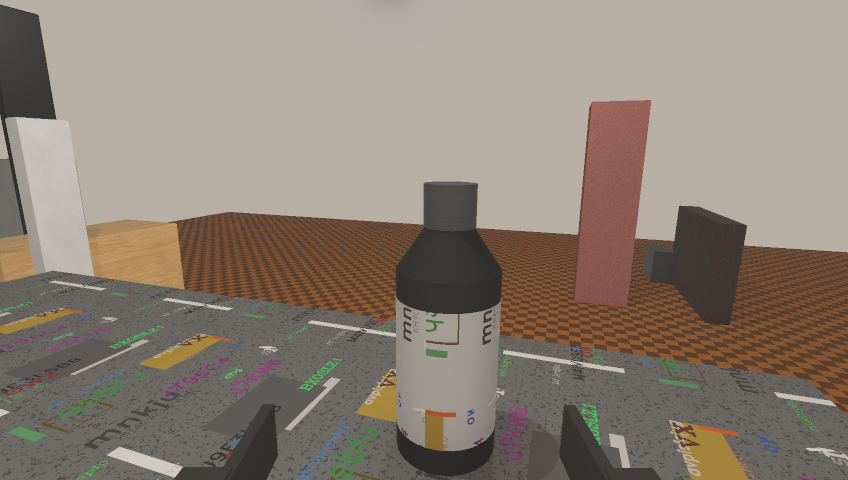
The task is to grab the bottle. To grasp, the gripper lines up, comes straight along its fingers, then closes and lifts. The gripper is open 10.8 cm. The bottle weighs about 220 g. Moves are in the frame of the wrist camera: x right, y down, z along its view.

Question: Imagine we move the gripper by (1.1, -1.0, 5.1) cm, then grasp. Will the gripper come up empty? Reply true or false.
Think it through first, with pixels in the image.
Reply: Open fingertips: (334, 363) and (548, 364)
Their height above the table: 6.2 cm
Way in: clear.
The fingers overlap it by 0.5 cm from their tips.
They only catch its edge, so the first finger pushes it aside.
Answer: true

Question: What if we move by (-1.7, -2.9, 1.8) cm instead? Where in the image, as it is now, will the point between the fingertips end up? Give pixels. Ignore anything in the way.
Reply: (379, 343)

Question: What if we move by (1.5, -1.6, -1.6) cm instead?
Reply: (461, 404)

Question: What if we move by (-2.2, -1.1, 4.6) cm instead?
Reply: (376, 365)

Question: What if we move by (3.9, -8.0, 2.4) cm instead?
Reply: (509, 221)
